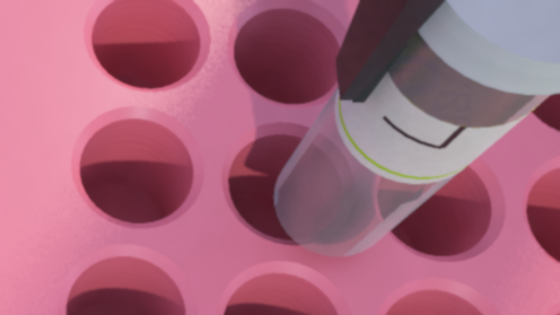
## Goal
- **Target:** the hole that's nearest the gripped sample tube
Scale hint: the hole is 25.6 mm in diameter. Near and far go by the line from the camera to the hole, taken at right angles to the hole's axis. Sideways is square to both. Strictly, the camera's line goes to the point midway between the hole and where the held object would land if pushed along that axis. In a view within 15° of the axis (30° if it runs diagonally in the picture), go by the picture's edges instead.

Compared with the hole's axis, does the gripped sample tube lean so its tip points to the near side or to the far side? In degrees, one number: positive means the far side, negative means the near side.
4
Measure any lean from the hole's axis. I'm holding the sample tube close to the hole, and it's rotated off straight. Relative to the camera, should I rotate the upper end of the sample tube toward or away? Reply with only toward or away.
away
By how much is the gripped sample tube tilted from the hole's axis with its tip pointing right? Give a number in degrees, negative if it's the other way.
1
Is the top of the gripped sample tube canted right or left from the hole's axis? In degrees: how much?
Left, 1 deg
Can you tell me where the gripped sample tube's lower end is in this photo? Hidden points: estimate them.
[331, 202]
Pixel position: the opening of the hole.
[288, 182]
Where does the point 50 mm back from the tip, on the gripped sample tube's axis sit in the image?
[429, 92]
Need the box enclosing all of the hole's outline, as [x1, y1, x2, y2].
[230, 130, 345, 236]
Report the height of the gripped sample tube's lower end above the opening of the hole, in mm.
3.1 mm
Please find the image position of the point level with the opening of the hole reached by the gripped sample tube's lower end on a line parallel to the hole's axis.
[326, 207]
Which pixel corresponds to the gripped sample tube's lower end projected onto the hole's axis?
[292, 176]
